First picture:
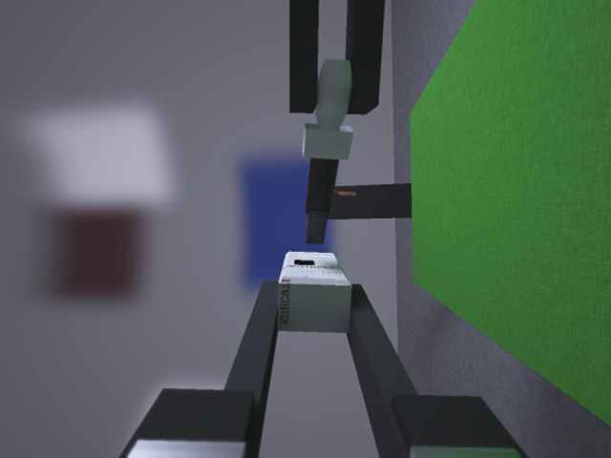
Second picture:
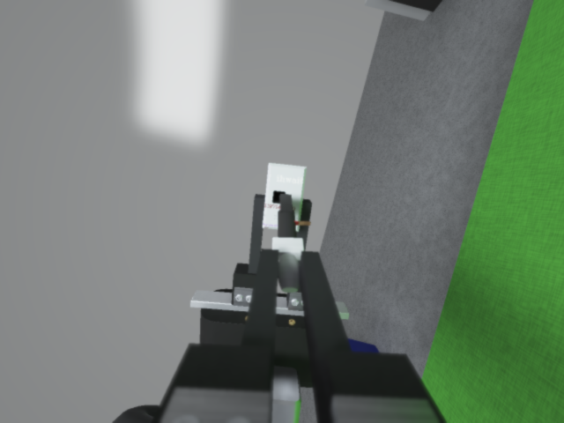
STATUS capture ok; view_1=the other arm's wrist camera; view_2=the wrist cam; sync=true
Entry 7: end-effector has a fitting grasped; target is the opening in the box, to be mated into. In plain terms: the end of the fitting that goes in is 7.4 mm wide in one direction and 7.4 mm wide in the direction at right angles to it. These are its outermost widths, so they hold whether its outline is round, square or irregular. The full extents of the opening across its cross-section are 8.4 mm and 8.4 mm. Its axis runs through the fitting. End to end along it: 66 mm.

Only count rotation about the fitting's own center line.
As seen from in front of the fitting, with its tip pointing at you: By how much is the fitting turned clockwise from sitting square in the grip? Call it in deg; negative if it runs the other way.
-0.6
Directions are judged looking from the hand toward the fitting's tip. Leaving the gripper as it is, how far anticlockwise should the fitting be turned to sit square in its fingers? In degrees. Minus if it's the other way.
0.6
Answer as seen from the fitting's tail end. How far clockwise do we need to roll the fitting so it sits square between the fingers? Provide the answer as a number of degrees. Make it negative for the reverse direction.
-0.6
